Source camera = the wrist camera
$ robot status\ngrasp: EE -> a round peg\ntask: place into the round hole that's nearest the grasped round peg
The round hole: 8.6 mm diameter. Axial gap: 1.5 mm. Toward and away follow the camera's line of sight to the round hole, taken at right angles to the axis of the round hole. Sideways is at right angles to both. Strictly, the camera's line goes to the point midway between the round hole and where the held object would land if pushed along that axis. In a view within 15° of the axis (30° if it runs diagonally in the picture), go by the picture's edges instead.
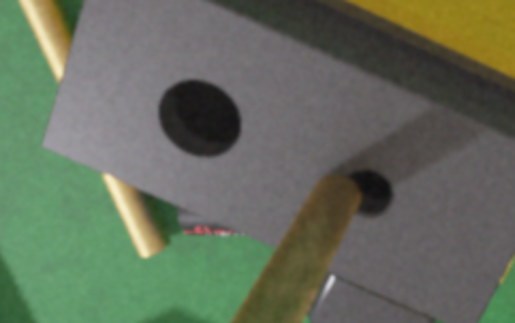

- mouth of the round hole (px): (367, 193)
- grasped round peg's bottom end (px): (336, 196)
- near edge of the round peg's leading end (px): (347, 177)
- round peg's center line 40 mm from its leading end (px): (269, 318)
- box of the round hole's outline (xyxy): [343, 171, 392, 215]
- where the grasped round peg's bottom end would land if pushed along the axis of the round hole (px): (338, 191)
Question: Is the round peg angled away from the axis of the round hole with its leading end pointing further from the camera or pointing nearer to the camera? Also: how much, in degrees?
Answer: further, 7°
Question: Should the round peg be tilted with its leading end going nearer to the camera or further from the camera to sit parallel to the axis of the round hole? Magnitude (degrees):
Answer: nearer, 7°
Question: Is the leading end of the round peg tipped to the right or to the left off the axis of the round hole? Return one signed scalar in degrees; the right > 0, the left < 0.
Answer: -1
